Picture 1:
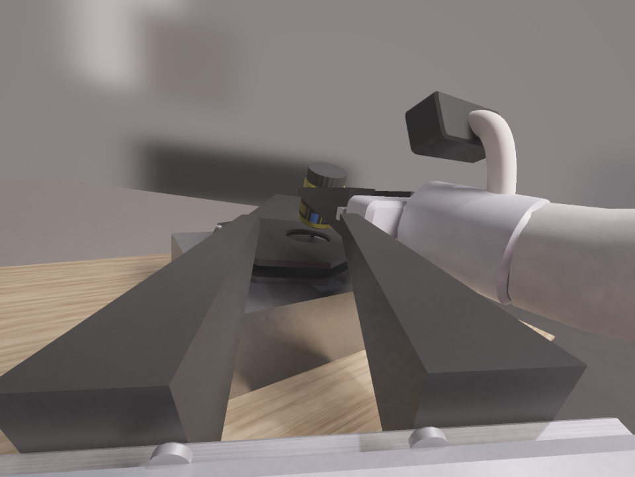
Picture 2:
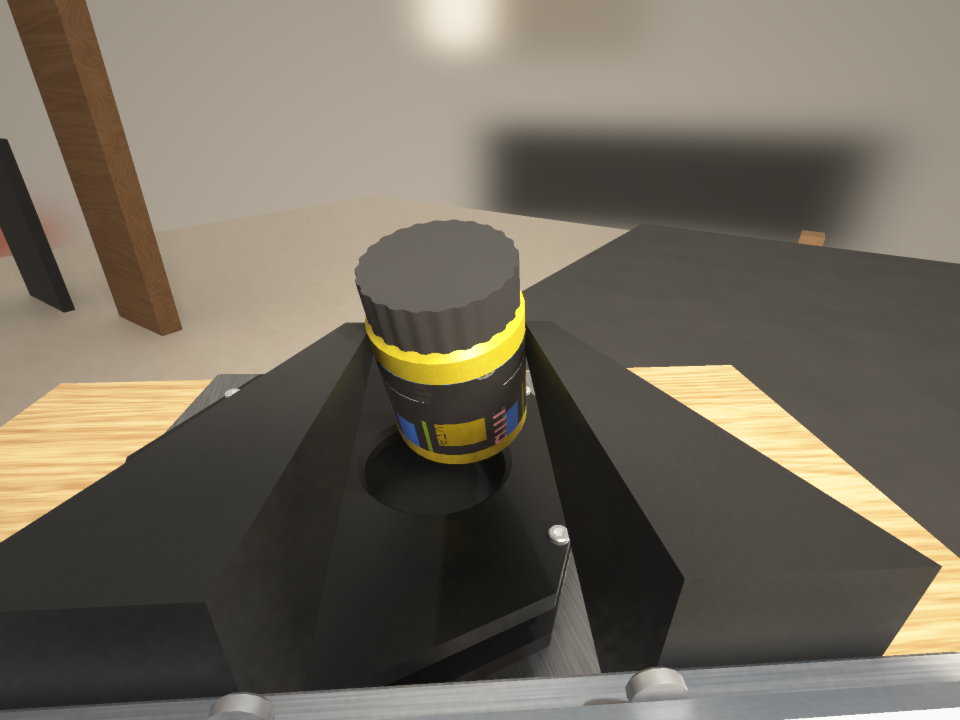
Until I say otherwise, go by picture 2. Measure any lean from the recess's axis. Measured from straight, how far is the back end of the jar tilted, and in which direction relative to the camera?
17°, toward the camera

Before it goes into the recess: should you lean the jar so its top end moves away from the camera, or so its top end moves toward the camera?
away

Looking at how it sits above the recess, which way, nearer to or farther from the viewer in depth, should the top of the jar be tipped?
Away from the viewer

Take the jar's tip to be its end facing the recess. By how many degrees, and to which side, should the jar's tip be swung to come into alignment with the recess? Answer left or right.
7 degrees, left

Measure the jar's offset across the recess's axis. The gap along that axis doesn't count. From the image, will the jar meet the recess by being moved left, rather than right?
Yes

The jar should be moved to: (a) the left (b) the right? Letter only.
a
